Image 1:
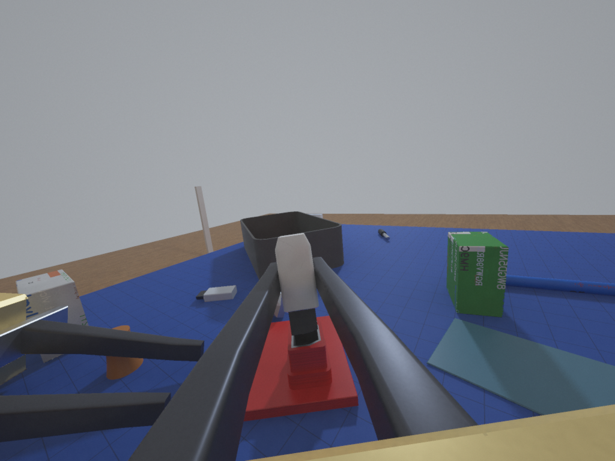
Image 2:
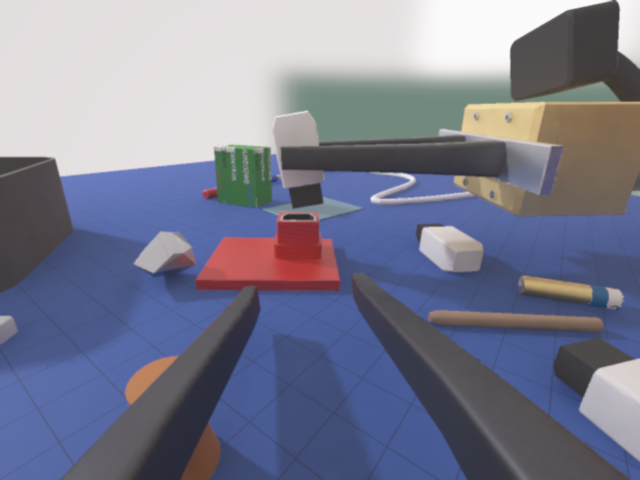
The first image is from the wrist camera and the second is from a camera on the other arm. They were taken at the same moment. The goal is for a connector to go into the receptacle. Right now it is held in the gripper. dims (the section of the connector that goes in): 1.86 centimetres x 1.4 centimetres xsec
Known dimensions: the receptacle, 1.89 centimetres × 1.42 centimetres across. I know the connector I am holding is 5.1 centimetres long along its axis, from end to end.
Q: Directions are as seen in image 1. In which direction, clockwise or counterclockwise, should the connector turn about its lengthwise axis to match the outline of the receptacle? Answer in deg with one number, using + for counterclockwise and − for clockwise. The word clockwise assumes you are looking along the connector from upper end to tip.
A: 0
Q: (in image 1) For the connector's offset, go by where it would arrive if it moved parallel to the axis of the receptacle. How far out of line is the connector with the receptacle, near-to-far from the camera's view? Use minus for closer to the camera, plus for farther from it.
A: -5.8 mm
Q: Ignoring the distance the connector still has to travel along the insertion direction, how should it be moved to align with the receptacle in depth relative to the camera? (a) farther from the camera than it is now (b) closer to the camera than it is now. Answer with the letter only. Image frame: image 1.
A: a
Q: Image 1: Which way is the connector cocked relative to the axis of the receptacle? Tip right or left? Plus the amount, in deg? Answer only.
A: 2° right
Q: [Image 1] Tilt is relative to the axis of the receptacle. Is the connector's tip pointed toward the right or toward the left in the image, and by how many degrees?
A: Toward the right, 2°
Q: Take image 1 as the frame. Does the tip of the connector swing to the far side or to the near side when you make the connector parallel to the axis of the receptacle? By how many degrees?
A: 11° to the far side
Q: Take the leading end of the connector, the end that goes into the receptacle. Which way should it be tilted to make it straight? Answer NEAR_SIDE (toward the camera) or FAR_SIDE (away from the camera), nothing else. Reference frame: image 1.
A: FAR_SIDE
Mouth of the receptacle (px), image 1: (305, 333)
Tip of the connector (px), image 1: (304, 326)
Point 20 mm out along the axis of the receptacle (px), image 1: (302, 302)
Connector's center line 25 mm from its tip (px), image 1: (298, 281)
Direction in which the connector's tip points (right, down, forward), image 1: [0.14, 0.99, 0.02]
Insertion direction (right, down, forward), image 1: [0.10, 0.97, 0.21]
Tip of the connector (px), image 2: (308, 203)
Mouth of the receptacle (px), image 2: (298, 216)
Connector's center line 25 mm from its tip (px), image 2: (300, 161)
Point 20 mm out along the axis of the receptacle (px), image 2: (298, 184)
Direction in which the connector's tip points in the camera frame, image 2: [0.16, 0.90, 0.39]
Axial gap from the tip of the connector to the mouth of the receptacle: 8.8 mm
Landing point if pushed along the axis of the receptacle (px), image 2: (307, 216)
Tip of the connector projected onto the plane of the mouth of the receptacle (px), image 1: (306, 340)
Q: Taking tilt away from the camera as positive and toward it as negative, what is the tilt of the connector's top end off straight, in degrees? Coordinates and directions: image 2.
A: -2°
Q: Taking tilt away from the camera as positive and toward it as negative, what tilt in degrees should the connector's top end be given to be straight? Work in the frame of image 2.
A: +2°
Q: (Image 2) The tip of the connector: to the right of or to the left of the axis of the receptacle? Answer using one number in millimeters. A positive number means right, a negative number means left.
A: 5.8
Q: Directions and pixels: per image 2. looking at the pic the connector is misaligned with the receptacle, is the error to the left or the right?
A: to the right
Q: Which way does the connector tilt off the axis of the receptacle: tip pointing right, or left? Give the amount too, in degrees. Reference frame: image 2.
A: 11° right
